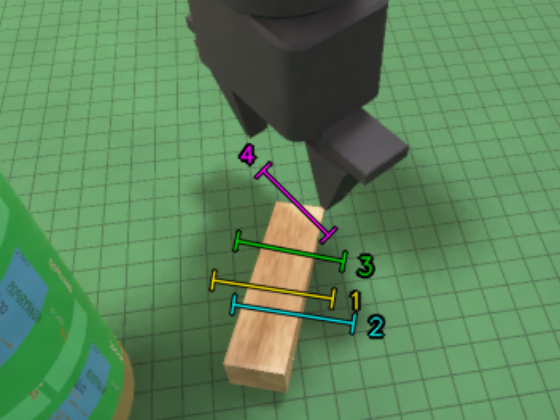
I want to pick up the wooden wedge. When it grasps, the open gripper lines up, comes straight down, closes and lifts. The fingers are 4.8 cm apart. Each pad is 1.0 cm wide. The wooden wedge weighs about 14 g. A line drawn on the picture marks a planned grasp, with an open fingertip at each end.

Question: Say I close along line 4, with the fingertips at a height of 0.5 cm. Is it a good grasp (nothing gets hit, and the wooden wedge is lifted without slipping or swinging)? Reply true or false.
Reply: false
